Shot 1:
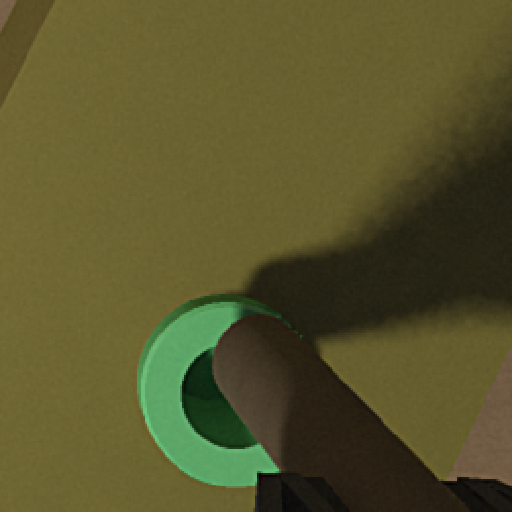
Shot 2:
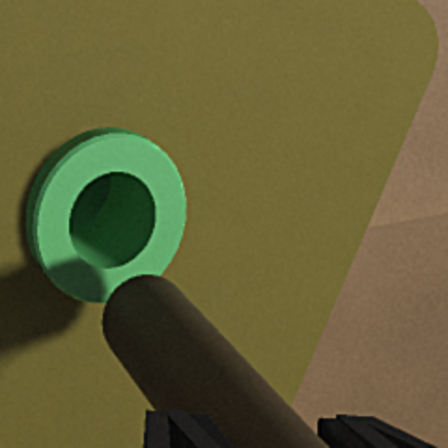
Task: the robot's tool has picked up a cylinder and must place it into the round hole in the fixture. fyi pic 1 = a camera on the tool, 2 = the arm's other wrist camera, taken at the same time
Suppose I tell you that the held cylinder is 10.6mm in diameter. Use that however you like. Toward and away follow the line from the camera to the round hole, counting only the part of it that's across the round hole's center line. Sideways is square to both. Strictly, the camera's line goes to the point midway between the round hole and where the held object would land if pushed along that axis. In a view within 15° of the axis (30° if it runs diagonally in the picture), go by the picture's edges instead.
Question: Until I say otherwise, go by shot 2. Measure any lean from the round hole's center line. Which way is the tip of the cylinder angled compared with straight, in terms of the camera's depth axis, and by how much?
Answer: Away from the camera, 7°

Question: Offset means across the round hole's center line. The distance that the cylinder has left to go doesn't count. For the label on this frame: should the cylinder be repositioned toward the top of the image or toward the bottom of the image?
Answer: Top

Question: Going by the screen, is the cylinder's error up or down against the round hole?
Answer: The error is down on the screen.
